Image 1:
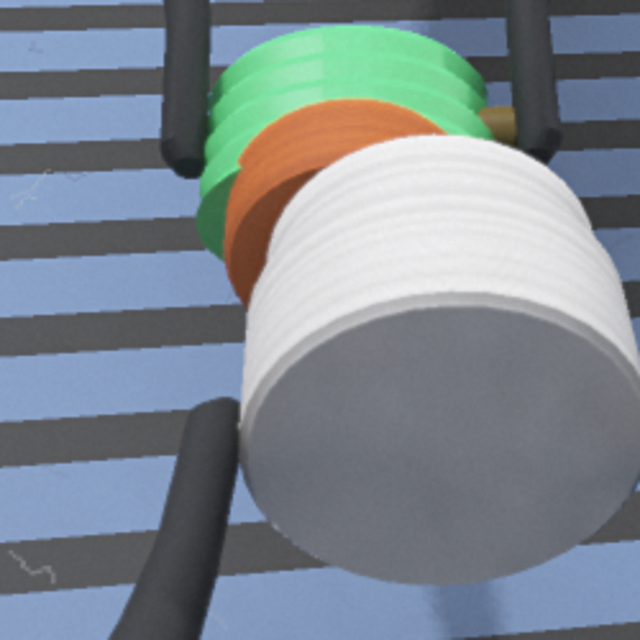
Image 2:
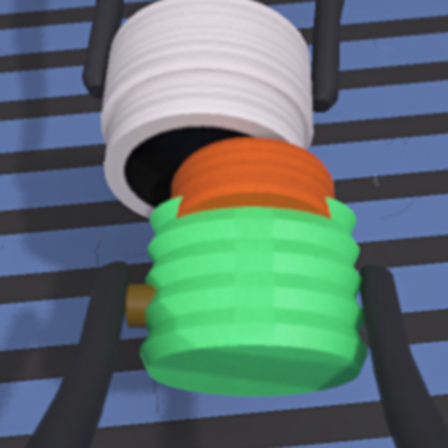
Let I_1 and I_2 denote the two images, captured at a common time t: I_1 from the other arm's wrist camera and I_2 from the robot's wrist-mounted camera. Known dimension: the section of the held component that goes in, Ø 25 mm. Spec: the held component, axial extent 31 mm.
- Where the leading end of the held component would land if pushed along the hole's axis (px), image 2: [252, 176]
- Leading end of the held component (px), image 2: [252, 183]
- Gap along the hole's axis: 1.4 mm
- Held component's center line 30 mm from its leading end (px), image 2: [253, 366]
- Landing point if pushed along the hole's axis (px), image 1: [354, 272]
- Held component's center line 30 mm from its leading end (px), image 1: [348, 94]
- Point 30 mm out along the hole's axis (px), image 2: [197, 356]

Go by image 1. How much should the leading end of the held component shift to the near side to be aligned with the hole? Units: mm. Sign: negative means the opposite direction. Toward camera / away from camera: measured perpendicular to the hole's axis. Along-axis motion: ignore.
-0.3
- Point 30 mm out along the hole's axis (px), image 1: [417, 98]

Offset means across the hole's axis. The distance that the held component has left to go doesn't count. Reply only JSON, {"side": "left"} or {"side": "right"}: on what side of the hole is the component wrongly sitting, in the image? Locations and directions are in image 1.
{"side": "left"}

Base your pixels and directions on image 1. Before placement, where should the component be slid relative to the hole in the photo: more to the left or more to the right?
It should be slid more to the right.
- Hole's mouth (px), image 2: [205, 176]
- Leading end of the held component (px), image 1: [354, 263]
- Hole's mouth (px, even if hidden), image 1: [432, 270]

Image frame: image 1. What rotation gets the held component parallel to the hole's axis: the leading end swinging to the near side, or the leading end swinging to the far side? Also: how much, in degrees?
0°
